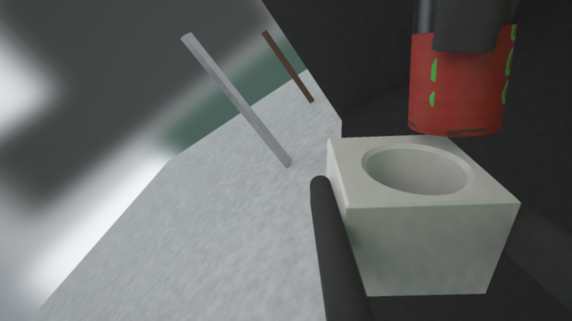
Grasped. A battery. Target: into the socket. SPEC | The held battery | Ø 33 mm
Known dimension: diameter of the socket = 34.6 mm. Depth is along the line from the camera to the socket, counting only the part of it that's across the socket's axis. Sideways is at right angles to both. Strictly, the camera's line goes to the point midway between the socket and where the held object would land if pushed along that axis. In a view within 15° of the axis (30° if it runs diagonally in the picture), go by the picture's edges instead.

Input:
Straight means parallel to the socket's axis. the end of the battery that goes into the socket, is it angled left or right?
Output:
right
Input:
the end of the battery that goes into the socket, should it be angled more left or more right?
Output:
left
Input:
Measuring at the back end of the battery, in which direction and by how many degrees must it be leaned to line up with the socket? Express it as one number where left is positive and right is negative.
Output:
-6°
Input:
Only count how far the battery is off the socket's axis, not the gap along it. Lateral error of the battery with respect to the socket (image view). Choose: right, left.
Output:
Right
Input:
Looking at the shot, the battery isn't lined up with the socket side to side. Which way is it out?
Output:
Right
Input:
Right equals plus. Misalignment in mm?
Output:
9.8 mm
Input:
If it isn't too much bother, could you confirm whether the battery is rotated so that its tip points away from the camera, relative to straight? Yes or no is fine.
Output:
No
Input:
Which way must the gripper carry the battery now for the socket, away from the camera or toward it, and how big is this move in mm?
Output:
Toward the camera, 26.1 mm.
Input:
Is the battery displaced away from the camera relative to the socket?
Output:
Yes
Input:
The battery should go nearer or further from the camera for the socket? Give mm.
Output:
Nearer, 26.1 mm.
